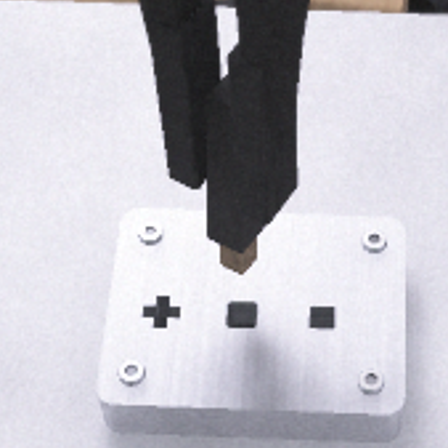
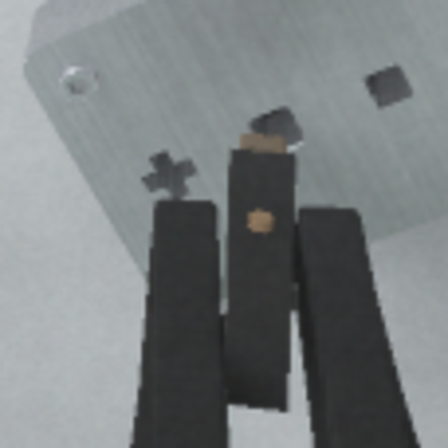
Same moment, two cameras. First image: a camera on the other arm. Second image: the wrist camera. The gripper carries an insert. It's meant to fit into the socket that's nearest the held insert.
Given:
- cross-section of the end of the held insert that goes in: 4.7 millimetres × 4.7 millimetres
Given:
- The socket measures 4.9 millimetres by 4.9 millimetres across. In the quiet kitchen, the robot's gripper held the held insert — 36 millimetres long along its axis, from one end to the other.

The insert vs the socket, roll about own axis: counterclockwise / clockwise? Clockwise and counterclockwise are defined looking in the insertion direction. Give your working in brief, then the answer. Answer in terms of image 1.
Across its tip, its midline runs from [228, 257] to [249, 267]
Matched to the socket, that would run from [226, 262] to [251, 263]
So it's rolled about 28° clockwise
=> Clockwise

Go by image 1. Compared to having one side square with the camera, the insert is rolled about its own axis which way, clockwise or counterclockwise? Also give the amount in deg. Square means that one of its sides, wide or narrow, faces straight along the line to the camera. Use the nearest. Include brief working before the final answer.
Across its tip, its midline runs from [228, 257] to [249, 267]
Square to the camera, that would run from [226, 263] to [251, 262]
So it's rolled about 35° clockwise
=> 35 degrees clockwise

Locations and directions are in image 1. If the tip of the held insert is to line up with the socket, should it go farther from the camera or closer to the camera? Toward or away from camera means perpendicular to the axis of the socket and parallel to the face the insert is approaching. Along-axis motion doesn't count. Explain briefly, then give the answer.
Image 1: tip at [239, 262], socket at [242, 314]
Image 2: tip at [262, 154], socket at [277, 131]
Let g be the gap along the axis, d the offset away from image 1's camera, and s the offset to the right in image 1
s ≈ 0.2 mm
In image 1 it looks 8.4 mm out along the axis: 0.52 g + 0.86 d = 8.4
In image 2 it looks 2.0 mm out along the axis: 0.57 g - 0.73 d - 0.38 s = 2.0
Solving: g = 9.1 mm, d = 4.3 mm
=> Closer

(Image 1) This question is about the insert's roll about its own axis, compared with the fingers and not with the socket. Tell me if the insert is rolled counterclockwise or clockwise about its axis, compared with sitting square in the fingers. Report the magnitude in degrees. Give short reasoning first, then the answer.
Across its tip, its midline runs from [228, 257] to [249, 267]
Square in the fingers, that would run from [228, 258] to [250, 267]
So it's rolled about 0°
=> 0 degrees

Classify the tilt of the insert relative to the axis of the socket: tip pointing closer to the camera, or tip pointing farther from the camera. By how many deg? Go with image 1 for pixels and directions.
10 degrees closer

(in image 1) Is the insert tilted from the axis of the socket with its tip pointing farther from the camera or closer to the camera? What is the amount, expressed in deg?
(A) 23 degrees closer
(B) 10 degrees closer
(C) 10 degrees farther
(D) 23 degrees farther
B

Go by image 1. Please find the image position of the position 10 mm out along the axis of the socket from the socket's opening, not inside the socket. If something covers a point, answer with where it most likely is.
[239, 282]

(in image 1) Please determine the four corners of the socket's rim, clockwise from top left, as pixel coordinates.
[228, 301], [257, 302], [255, 327], [226, 326]

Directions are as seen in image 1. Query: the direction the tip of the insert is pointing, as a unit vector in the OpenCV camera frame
[-0.02, 0.71, 0.71]

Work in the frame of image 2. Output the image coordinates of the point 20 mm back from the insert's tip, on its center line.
[259, 259]

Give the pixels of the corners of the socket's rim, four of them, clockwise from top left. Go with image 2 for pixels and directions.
[247, 122], [287, 106], [306, 141], [267, 157]

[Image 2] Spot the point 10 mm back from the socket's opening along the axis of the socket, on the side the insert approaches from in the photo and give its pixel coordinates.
[284, 189]

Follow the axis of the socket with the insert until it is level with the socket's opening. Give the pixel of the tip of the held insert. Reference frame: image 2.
[257, 102]

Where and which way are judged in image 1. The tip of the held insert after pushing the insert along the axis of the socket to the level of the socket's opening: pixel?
[241, 292]

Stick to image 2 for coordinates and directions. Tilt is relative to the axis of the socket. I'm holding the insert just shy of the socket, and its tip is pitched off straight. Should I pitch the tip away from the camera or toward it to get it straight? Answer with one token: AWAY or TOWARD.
TOWARD
